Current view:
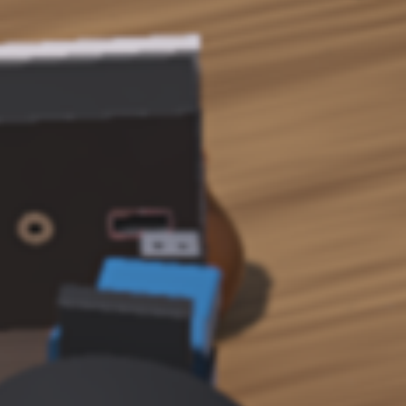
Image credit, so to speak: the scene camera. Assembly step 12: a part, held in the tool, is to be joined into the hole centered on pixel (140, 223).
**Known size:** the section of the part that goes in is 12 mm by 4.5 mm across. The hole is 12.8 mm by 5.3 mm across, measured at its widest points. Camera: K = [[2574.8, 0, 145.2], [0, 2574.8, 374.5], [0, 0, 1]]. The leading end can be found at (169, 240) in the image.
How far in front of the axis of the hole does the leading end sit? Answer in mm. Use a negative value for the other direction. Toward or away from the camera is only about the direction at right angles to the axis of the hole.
14.8
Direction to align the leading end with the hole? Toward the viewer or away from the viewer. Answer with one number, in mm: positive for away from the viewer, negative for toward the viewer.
14.8
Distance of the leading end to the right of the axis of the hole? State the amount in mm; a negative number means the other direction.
6.1
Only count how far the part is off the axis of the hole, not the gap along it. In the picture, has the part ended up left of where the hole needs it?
No
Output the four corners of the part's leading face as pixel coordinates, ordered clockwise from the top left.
(141, 231), (198, 231), (197, 249), (140, 249)
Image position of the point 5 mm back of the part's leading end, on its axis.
(169, 253)
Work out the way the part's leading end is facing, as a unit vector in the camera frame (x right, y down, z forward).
[-0.01, -0.59, 0.81]
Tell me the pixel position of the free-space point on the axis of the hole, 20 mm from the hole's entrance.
(141, 272)
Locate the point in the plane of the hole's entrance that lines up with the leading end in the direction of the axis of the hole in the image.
(166, 166)
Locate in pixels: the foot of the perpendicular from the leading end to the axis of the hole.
(142, 299)
